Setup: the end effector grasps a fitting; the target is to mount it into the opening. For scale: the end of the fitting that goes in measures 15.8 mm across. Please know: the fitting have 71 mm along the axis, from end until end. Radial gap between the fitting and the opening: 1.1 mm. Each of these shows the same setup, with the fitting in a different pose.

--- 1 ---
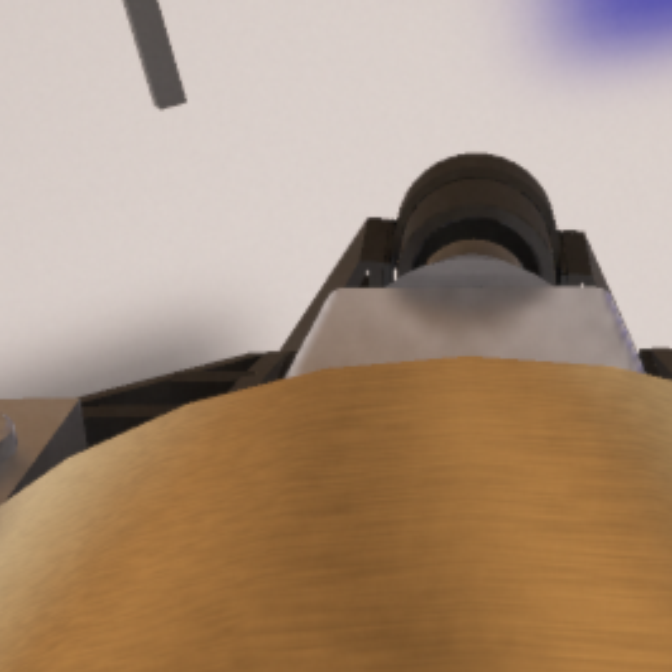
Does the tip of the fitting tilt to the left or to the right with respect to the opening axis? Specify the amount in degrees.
0.6 degrees right
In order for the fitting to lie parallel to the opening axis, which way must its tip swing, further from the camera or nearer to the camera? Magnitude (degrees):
0.0 degrees
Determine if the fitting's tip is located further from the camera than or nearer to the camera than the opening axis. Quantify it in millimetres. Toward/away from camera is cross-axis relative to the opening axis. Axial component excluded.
1 mm further
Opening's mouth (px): [476, 280]

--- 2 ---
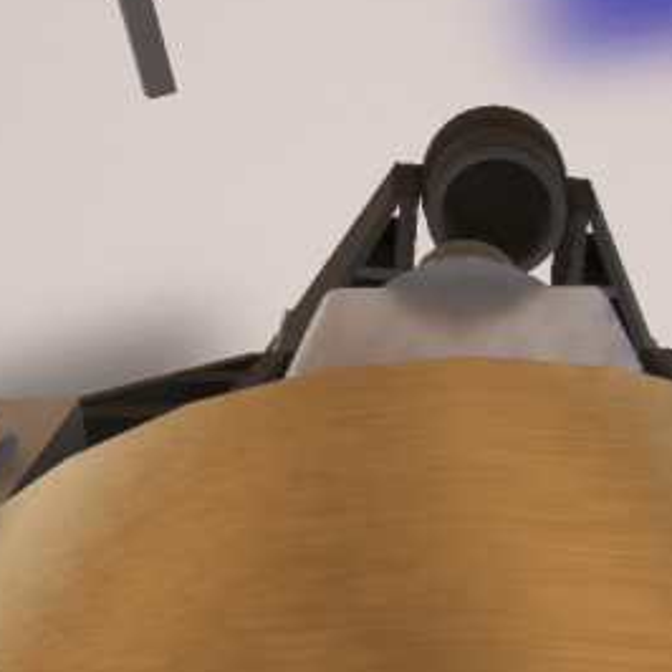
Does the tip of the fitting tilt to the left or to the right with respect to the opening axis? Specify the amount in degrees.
0.0 degrees
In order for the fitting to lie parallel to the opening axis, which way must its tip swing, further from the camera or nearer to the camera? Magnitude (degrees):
0.0 degrees
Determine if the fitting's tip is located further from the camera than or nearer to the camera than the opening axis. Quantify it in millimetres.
3 mm further
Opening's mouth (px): [496, 214]

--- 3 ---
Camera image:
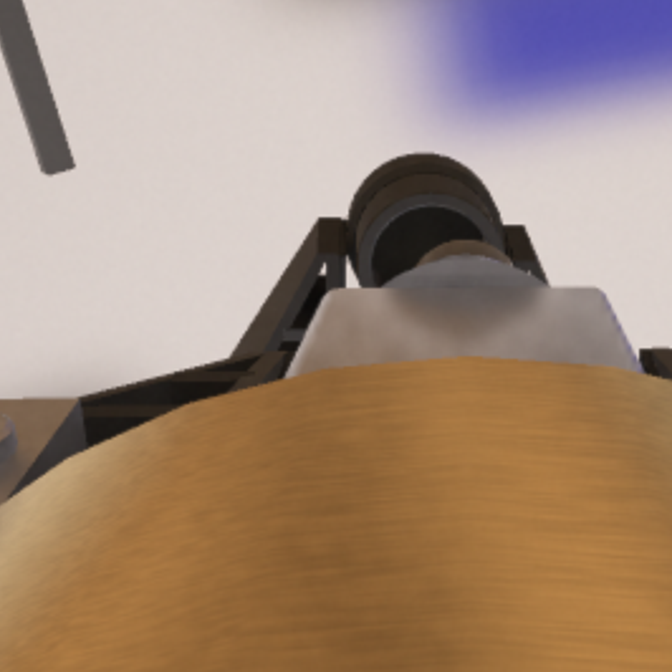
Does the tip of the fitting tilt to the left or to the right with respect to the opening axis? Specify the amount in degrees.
5.7 degrees right
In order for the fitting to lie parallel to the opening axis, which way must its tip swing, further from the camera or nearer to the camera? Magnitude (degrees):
1.7 degrees further
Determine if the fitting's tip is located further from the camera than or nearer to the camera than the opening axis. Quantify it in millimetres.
1 mm further
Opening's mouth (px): [431, 265]
